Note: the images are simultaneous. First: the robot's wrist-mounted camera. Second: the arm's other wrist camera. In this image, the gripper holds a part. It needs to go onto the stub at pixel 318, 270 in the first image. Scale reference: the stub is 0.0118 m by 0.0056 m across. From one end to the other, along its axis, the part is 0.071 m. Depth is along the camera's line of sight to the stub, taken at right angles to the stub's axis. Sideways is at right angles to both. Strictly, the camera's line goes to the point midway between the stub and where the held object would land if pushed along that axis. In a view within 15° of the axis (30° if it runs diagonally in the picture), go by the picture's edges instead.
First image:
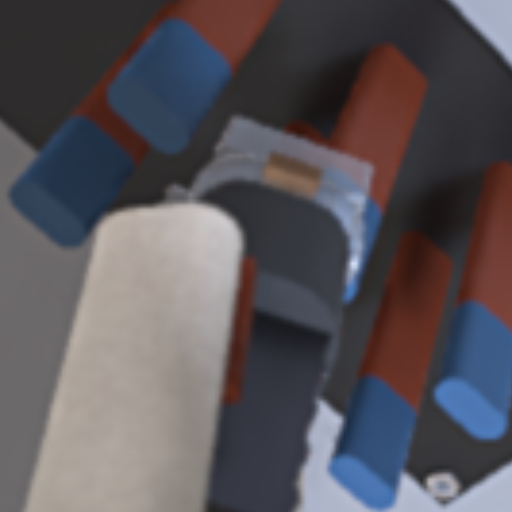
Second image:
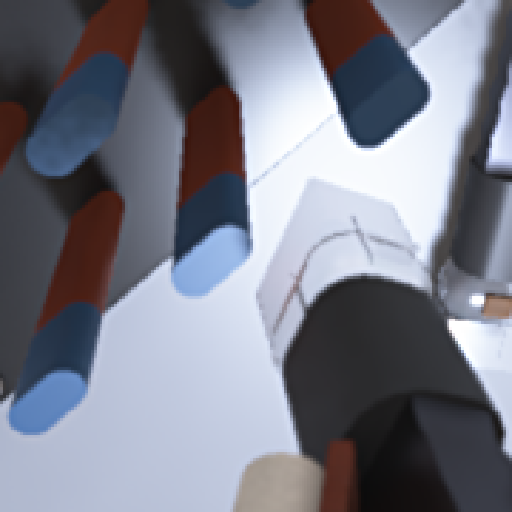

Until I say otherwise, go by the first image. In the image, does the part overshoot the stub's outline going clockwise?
No.
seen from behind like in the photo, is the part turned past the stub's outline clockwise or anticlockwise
anticlockwise
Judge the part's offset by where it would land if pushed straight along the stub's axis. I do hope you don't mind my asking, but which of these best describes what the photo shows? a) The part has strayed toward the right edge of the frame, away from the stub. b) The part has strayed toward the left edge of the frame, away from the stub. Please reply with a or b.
b
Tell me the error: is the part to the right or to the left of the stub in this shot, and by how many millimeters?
To the left, 8 millimeters
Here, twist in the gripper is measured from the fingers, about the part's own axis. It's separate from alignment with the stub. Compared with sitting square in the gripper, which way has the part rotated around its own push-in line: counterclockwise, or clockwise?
It has rotated clockwise, by 28 degrees.
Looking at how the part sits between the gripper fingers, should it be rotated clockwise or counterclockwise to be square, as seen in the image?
Counterclockwise
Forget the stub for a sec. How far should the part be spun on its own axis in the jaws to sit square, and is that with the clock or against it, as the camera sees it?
28 degrees against the clock
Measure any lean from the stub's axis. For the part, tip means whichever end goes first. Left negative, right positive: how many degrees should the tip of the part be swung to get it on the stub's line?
3°
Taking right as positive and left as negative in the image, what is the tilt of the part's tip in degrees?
-3°
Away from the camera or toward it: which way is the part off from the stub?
toward
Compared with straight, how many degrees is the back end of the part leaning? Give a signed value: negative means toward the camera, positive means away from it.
-8°
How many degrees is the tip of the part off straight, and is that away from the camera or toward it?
8°, away from the camera
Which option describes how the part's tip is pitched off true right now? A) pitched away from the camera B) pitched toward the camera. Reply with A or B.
A
